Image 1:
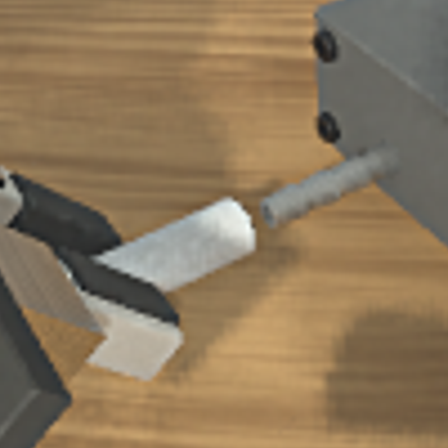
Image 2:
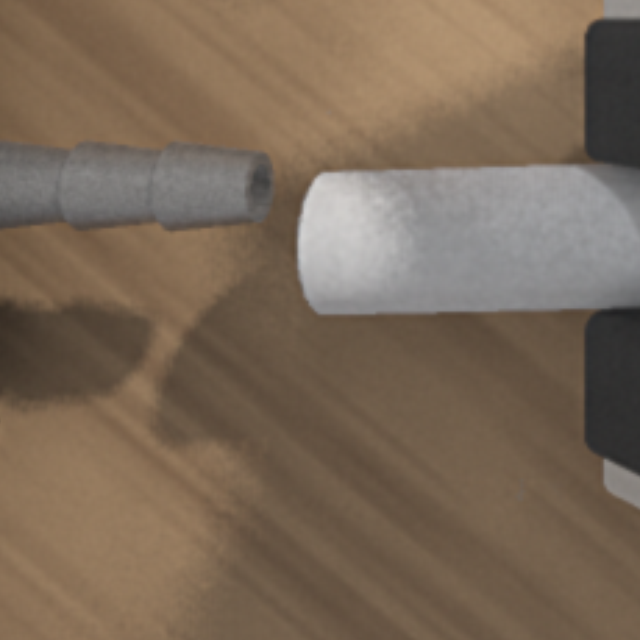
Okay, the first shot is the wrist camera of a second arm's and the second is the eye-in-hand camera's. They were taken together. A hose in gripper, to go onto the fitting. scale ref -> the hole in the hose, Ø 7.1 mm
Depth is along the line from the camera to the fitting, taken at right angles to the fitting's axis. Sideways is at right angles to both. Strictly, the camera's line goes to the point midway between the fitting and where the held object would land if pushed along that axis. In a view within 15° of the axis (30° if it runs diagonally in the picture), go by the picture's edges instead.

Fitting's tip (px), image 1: (266, 213)
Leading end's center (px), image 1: (240, 224)
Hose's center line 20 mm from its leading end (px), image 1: (143, 269)
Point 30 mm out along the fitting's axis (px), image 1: (113, 280)
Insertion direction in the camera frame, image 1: [0.87, -0.29, 0.40]
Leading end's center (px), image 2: (322, 242)
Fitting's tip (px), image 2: (260, 186)
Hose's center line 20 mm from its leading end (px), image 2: (579, 236)
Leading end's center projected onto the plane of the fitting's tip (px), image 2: (286, 242)
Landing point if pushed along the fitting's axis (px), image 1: (254, 218)
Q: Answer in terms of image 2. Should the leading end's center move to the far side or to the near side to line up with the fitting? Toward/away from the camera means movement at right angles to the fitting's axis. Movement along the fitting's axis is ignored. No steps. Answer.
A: Near side
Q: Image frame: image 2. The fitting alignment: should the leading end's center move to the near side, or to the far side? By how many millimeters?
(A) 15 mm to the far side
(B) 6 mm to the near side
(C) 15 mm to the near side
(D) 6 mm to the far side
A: B
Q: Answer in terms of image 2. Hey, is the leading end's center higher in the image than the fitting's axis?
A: No
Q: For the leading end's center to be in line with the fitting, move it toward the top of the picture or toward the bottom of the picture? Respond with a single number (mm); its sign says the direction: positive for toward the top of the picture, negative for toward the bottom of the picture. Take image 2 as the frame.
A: 4
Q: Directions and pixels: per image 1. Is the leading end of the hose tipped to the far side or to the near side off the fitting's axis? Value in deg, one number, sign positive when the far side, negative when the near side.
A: 1
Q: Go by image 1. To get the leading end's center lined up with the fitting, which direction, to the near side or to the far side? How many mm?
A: Near side, 7 mm
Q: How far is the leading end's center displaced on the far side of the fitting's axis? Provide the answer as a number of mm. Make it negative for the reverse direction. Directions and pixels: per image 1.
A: 7
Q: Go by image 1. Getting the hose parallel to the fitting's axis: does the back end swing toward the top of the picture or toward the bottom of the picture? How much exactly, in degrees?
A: Up, 1°
